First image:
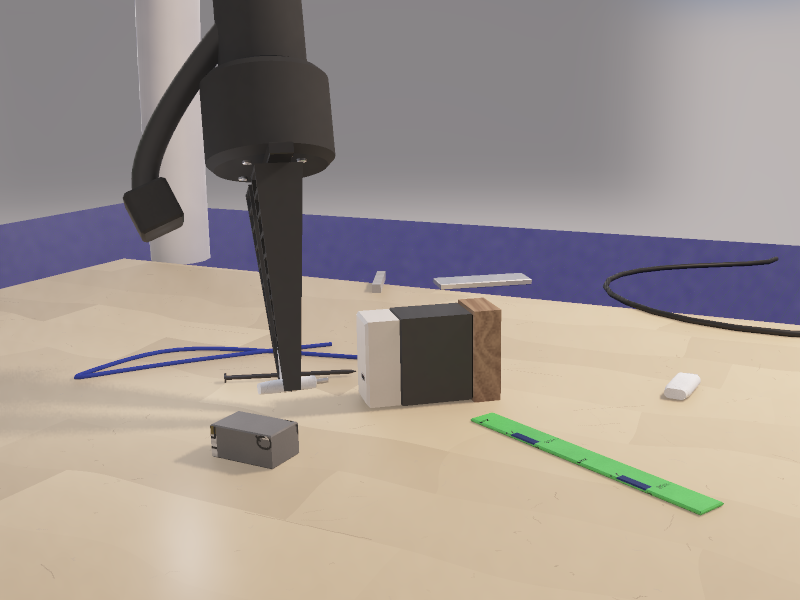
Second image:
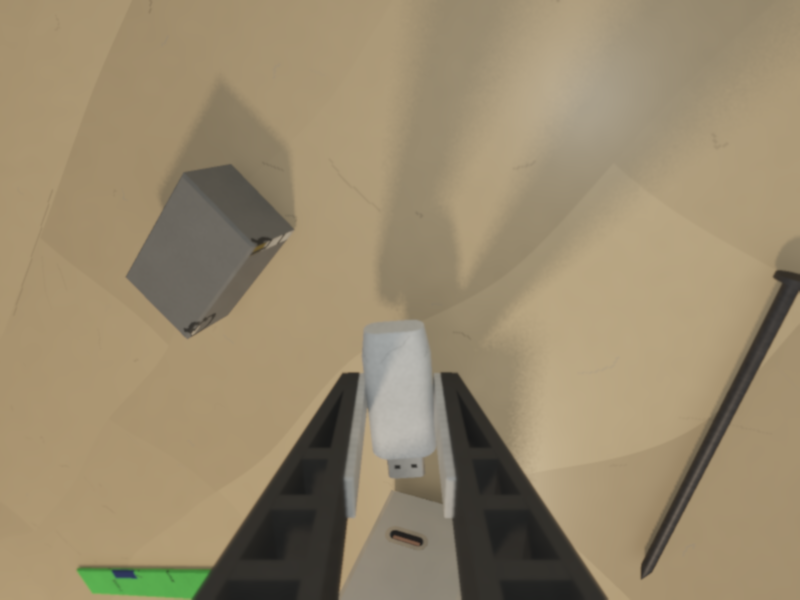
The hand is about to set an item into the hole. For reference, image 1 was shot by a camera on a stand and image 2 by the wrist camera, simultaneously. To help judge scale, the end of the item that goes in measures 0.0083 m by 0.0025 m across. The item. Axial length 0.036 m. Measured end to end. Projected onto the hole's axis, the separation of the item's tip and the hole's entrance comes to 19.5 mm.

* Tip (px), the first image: (327,380)
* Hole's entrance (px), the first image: (363,377)
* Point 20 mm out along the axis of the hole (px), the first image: (326,380)
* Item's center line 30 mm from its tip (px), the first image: (271,387)
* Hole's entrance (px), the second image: (406,538)
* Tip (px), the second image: (406,474)
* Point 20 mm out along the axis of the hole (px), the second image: (406,472)
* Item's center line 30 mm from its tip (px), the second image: (396,355)
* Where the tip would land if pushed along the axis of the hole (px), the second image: (406,538)
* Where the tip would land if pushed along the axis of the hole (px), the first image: (363,377)
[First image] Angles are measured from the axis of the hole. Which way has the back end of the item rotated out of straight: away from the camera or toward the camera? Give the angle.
Toward the camera, 4°
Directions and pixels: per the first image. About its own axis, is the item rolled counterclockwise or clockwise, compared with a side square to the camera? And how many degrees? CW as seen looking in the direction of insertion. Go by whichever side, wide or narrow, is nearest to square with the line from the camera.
Hard to tell from this view: probably between 10 degrees clockwise and 20 degrees counterclockwise. I'd look again from closer, or from another side.
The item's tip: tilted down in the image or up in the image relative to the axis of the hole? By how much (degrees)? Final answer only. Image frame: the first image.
Up, 2 degrees
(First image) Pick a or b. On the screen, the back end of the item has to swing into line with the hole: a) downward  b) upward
b
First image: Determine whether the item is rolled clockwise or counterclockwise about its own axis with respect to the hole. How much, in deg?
Counterclockwise, 20 degrees
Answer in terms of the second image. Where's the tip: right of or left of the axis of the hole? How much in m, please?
0.000 m
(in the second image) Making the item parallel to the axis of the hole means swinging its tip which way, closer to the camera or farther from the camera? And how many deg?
Farther, 2 degrees
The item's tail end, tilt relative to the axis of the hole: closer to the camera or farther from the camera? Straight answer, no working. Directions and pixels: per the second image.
Farther
